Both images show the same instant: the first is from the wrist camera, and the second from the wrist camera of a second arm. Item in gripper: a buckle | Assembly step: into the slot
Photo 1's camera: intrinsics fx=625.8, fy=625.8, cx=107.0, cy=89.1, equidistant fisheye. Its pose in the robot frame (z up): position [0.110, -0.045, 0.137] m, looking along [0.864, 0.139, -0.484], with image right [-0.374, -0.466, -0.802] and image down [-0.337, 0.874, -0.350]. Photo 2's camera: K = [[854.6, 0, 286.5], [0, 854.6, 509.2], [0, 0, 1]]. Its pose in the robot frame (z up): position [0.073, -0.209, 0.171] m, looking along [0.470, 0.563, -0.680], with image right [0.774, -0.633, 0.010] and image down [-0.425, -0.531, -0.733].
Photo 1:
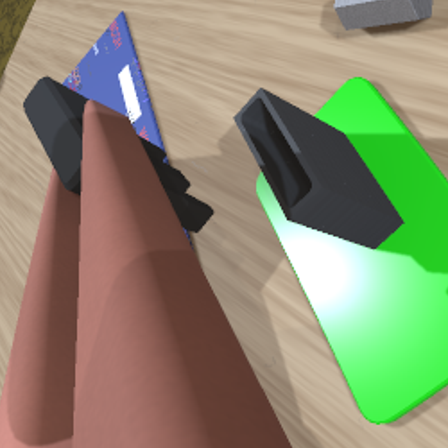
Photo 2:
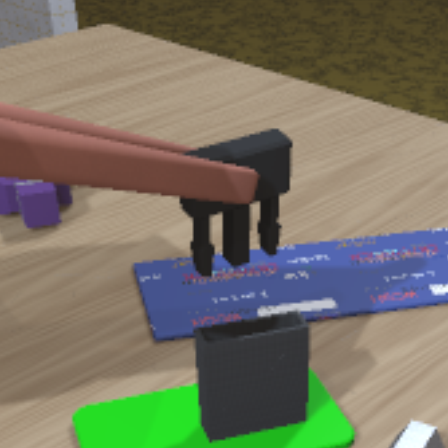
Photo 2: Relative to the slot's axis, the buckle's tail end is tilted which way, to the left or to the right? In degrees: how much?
1 degree right
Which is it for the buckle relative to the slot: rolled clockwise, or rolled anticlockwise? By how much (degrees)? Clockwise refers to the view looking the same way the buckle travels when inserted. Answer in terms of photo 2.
13 degrees anticlockwise
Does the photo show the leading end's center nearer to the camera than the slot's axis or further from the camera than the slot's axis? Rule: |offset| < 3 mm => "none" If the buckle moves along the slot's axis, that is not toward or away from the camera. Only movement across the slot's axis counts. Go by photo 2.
further
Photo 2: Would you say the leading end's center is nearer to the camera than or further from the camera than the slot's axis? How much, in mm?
19.1 mm further
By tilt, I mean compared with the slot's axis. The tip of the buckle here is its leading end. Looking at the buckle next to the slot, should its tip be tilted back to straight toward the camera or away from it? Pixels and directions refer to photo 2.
Its tip should be tilted back toward the camera.
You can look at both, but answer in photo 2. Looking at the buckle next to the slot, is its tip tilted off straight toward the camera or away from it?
Its tip is tilted off away from the camera.
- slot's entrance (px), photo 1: (273, 149)
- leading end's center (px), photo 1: (178, 188)
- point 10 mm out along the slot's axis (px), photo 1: (243, 135)
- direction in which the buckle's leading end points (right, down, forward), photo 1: [0.73, 0.42, 0.53]
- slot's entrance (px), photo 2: (252, 327)
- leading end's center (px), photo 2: (236, 261)
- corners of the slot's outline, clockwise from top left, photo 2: (199, 330), (295, 312), (304, 324), (206, 342)
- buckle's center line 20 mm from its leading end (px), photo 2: (236, 199)
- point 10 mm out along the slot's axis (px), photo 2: (251, 296)
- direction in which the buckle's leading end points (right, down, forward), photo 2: [-0.04, 0.65, 0.76]
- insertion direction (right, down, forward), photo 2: [-0.01, 0.73, 0.68]
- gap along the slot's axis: 11.5 mm
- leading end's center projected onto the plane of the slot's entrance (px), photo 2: (237, 295)
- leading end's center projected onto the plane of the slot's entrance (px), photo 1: (215, 201)
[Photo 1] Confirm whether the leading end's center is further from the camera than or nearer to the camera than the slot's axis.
further
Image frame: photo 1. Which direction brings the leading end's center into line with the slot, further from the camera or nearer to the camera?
nearer
